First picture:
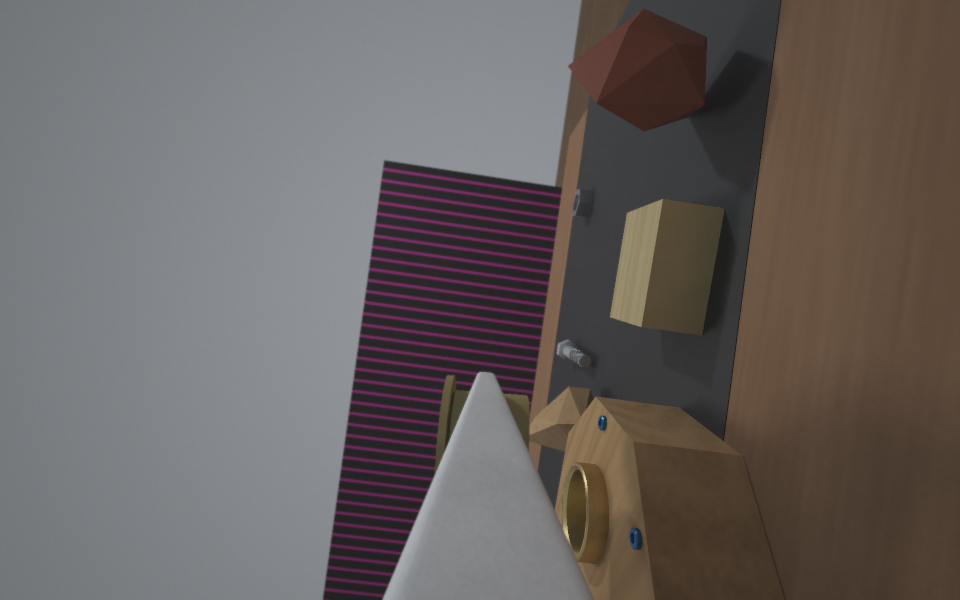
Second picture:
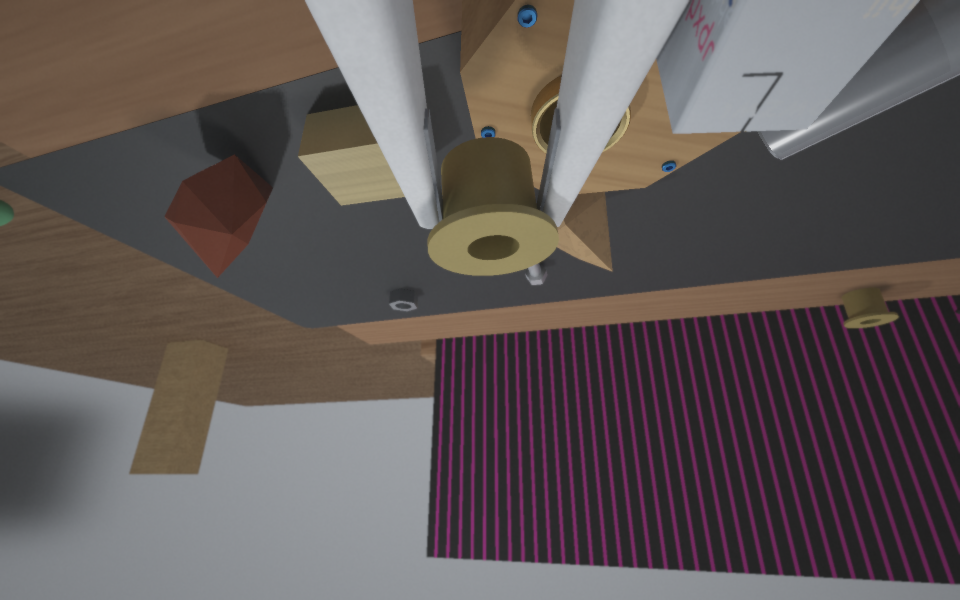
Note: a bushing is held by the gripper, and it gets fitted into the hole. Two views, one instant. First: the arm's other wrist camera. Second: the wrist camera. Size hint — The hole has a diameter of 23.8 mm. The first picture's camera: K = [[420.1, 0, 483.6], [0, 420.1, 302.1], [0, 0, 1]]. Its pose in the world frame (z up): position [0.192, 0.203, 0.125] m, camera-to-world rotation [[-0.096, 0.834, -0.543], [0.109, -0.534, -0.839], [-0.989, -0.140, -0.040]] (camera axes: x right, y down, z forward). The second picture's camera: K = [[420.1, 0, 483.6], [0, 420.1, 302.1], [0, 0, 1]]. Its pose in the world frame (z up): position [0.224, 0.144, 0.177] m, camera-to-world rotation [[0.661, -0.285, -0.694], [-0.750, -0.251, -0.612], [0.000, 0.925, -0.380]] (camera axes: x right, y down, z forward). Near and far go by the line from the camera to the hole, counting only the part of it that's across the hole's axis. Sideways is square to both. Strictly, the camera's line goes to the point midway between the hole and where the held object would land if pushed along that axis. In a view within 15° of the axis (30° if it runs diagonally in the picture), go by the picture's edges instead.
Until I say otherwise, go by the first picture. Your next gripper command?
Tilt the bushing's rear end 3° up in the image and 4° closer to the camera, pivoting on its leading end. Move the bushing 18.1 mm down in the image and 22.3 mm farther from the camera. Then guide it straight in.
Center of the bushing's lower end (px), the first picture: (524, 437)
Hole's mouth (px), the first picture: (573, 509)
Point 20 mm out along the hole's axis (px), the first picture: (511, 501)
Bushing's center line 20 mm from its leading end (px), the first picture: (453, 432)
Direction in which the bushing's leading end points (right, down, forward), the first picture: [1.00, 0.07, -0.01]
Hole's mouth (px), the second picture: (580, 127)
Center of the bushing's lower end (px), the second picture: (485, 169)
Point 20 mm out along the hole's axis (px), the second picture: (586, 182)
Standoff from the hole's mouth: 21.2 mm
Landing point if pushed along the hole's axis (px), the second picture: (485, 108)
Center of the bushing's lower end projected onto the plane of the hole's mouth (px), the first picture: (598, 446)

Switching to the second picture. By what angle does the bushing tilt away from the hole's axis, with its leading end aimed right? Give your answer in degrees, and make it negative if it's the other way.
-4

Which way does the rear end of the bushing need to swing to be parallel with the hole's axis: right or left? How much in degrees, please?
Left, 4°
